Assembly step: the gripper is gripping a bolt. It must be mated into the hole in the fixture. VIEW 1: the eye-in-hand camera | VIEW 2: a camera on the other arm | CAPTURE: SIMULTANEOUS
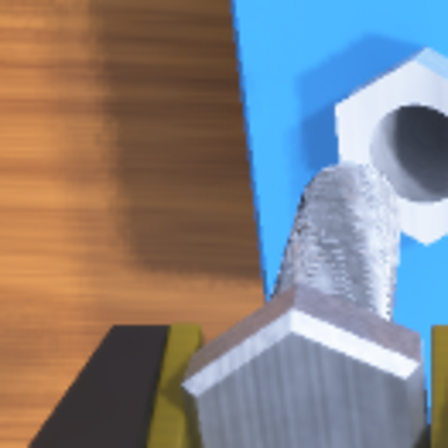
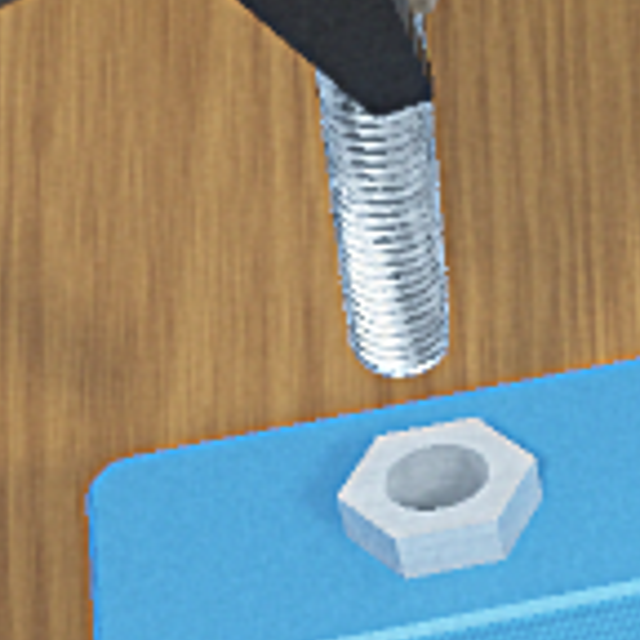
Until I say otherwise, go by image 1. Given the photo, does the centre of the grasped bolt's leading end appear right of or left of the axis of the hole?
Left
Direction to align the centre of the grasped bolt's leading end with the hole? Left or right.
Right
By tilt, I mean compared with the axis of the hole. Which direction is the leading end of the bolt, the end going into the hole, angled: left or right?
left
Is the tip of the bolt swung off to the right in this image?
No.
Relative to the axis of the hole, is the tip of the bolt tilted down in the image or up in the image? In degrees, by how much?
Down, 6°
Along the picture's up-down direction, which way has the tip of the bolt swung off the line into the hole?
Downward
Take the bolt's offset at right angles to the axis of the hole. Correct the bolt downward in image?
No
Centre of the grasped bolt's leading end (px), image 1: (349, 210)
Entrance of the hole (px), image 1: (419, 154)
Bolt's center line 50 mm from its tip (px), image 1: (312, 416)
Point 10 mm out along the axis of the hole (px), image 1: (391, 188)
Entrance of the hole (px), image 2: (436, 477)
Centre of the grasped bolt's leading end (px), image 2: (400, 339)
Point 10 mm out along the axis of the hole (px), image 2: (418, 394)
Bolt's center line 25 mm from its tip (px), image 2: (380, 153)
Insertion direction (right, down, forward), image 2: [0.10, 0.68, 0.73]
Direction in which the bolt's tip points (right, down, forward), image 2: [-0.03, 0.48, 0.88]
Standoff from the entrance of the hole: 15 mm
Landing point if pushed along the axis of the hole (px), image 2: (427, 461)
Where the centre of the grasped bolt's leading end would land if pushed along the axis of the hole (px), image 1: (394, 159)
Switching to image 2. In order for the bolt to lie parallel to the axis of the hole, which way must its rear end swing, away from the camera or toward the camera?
Away
